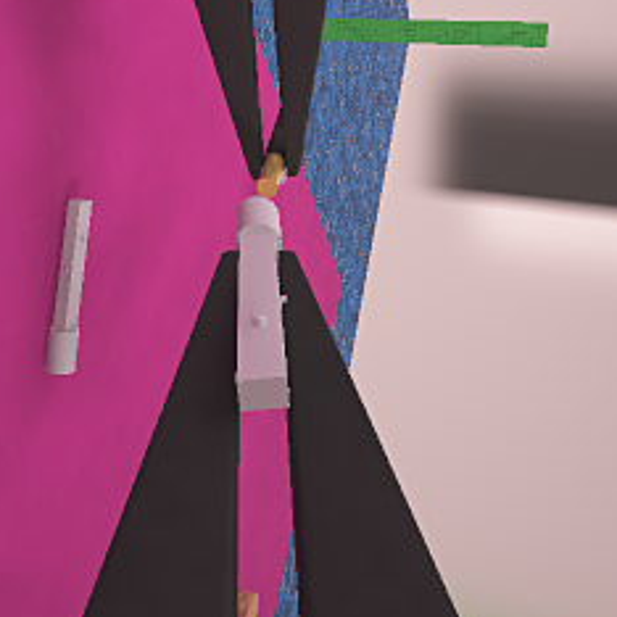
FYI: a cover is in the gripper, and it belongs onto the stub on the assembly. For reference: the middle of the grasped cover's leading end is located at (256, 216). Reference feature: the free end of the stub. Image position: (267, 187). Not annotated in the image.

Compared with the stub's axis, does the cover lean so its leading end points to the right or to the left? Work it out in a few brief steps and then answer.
Leading end at (256, 216)
50 mm back along its center line: (260, 327)
If it were straight, that would be at (225, 323)
The difference has a component of 35.1 px to the right
At about 4.98 px/mm, that's 35.1 / 4.98 = 7.0 mm
Its tail end leans asin(7.0 / 50) = 8° that way, so its leading end points to the left
So: Left
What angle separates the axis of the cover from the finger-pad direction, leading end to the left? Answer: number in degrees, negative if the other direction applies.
0
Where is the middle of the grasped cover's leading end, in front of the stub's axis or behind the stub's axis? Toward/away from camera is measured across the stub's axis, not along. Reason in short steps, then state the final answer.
Leading end at (256, 216), stub at (267, 187)
Gap along the axis ≈ 25.5 mm
Pushed straight on, it lands at (267, 180)
Its miss has a component of 6.5 px toward the viewer
Scale that way ≈ 2.99 px/mm
Offset = 6.5 / 2.99 = 2.2 mm
So: In front
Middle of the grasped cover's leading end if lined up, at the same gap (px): (256, 223)
